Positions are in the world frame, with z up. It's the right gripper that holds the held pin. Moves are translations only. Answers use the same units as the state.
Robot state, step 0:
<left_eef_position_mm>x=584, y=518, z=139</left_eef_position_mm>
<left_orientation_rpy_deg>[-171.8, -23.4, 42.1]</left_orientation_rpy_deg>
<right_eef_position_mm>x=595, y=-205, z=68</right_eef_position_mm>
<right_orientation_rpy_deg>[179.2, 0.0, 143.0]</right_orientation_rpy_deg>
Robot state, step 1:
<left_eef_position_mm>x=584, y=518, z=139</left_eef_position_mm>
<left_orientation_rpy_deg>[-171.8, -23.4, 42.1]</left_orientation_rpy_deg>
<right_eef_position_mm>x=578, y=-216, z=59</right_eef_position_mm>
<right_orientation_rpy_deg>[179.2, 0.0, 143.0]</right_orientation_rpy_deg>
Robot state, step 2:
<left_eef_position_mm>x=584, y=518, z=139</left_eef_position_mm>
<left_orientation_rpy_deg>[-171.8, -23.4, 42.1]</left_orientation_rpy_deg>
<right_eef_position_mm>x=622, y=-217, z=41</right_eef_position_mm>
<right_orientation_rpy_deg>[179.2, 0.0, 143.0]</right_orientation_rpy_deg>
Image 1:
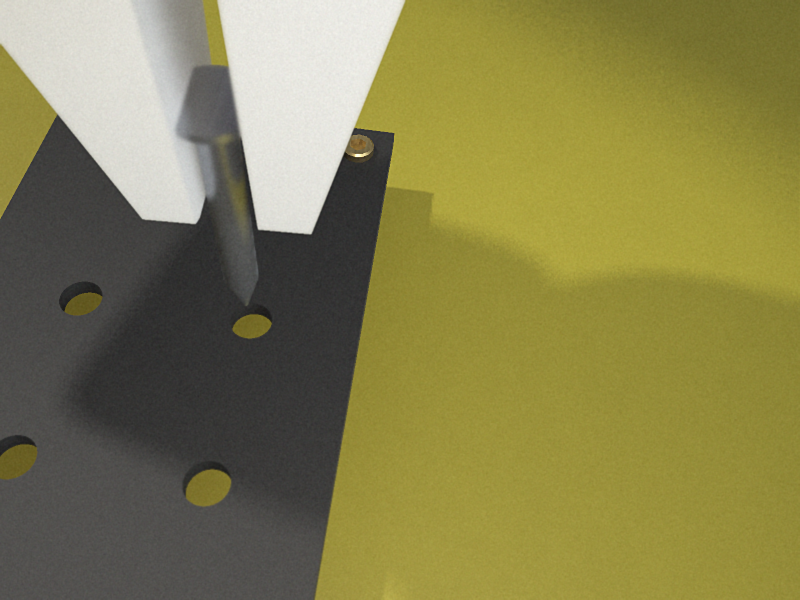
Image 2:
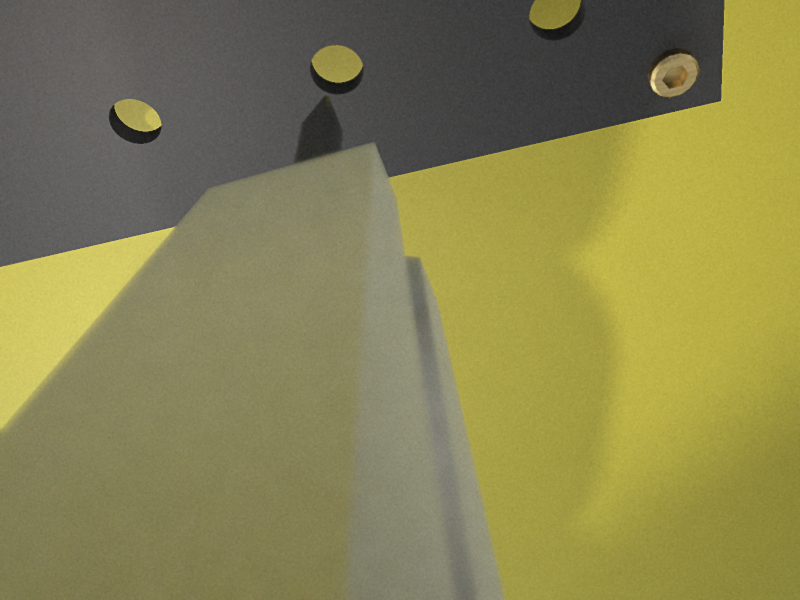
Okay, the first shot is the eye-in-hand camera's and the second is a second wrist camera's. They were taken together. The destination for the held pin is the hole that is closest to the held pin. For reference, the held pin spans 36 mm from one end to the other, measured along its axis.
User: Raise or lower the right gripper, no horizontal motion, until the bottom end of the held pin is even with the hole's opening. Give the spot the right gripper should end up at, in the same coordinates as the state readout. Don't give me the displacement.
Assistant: x=622, y=-217, z=35
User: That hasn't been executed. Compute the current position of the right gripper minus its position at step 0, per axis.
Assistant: x=27, y=-12, z=-27
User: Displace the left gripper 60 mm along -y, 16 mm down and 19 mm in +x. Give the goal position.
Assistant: x=603, y=458, z=123
